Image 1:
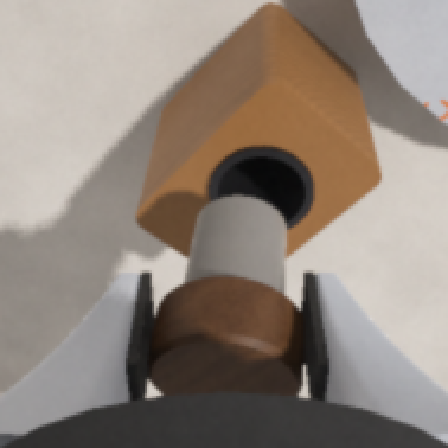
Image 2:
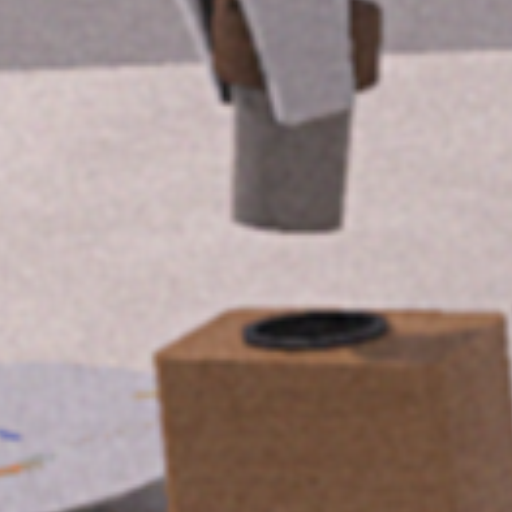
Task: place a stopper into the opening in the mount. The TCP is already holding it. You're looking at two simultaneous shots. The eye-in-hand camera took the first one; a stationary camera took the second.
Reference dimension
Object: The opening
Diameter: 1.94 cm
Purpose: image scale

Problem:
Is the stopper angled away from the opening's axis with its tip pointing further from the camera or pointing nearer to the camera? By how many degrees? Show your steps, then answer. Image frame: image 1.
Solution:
Tip at [241, 228]
30 mm back along its center line: [226, 356]
If it were straight, that would be at [235, 340]
The difference has a component of 17.9 px further from the camera
At about 4.06 px/mm, that's 17.9 / 4.06 = 4.4 mm
Its rear end leans asin(4.4 / 30) = 8° that way, so its tip points nearer to the camera
Answer: 8 deg nearer
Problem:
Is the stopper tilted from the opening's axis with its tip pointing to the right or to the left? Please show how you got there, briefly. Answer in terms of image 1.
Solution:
Tip at [241, 228]
30 mm back along its center line: [226, 356]
If it were straight, that would be at [235, 340]
The difference has a component of 9.2 px to the left
At about 6.0 px/mm, that's 9.2 / 6.0 = 1.5 mm
Its rear end leans asin(1.5 / 30) = 3° that way, so its tip points to the right
Answer: right
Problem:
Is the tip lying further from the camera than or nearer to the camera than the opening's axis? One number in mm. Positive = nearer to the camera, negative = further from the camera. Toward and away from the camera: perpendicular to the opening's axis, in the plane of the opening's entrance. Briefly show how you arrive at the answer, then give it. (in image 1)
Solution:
Image 1: tip at [241, 228], opening at [261, 194]
Image 2: tip at [286, 222], opening at [314, 325]
Let g be the gap along the axis, d the offset away from image 1's camera, and s the offset to the right in image 1
s ≈ -4.0 mm
In image 1 it looks 6.8 mm out along the axis: 0.57 g + 0.82 d + 0.02 s = 6.8
In image 2 it looks 16.2 mm out along the axis: 0.97 g + 0.07 d + 0.22 s = 16.2
Solving: g = 17.9 mm, d = -4.1 mm
Answer: 4.1
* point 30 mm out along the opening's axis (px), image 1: [260, 286]
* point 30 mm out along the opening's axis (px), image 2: [294, 138]
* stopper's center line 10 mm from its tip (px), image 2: [290, 159]
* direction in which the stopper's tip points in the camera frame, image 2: [-0.04, 1.00, 0.07]
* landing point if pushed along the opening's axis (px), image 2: [298, 333]
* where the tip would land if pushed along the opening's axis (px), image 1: [243, 178]
